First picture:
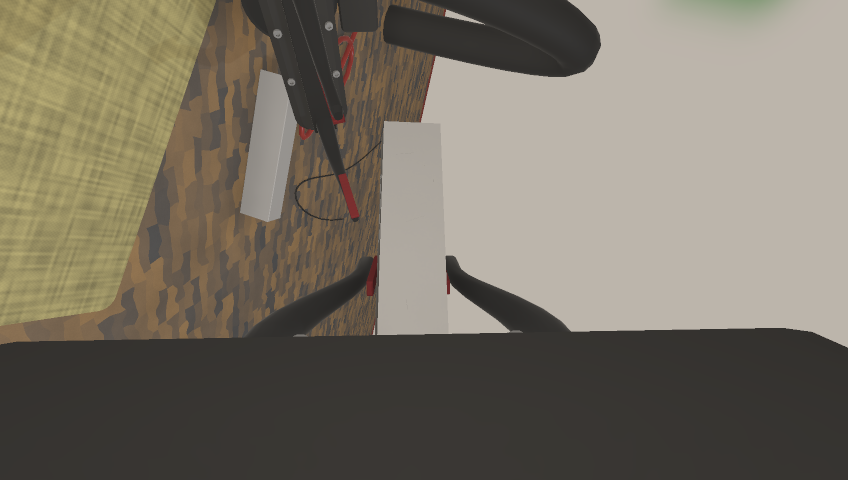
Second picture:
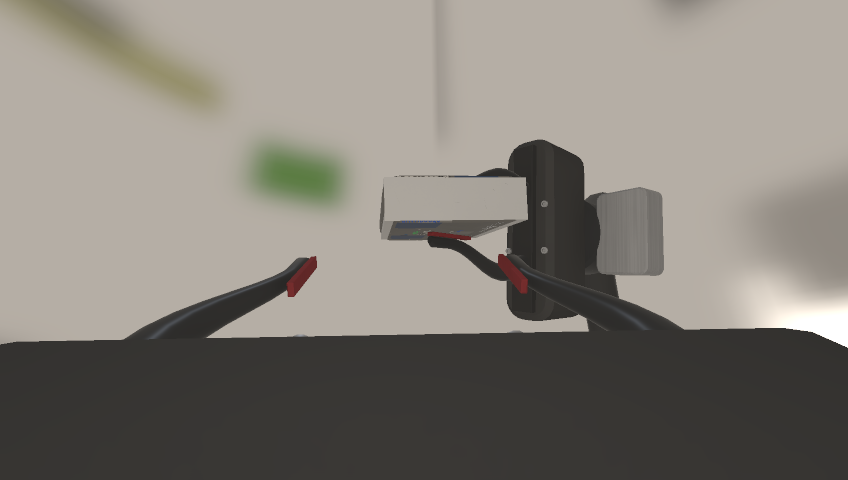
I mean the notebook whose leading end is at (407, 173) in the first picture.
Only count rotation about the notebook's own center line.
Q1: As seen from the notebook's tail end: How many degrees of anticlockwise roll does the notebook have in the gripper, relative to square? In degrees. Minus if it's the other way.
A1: -3

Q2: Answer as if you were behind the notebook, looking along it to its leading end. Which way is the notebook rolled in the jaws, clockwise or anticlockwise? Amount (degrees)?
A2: Clockwise, 3°

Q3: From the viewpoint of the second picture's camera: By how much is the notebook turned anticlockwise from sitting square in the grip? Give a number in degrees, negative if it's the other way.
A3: 3

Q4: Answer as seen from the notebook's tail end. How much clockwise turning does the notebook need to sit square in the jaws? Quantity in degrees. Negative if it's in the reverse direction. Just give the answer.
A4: -3
